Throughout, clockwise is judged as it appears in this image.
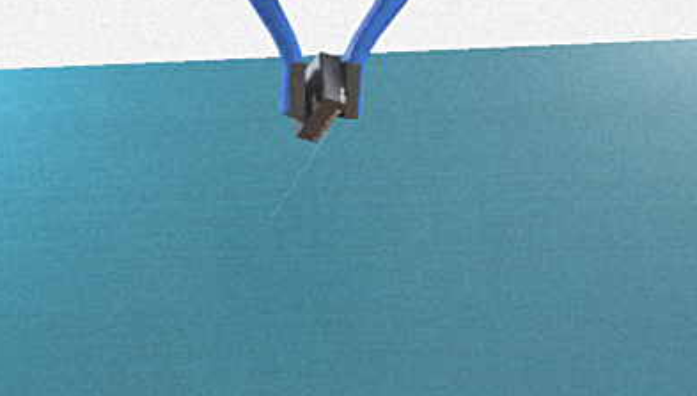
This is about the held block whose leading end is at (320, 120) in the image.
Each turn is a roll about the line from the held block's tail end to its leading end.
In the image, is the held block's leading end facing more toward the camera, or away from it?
Toward

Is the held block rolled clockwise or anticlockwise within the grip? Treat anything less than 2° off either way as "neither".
Clockwise

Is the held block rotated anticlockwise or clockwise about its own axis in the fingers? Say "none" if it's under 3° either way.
Clockwise
